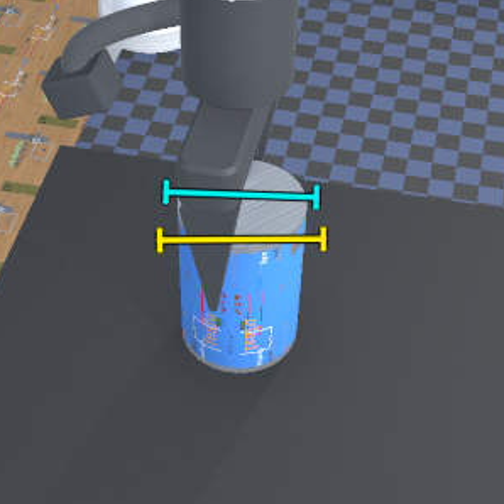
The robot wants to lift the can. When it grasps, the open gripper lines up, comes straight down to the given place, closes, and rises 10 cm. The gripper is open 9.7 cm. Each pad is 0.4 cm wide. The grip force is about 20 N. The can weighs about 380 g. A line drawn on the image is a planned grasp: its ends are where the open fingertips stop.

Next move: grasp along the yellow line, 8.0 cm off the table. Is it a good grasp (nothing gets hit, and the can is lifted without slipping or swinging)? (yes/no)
yes
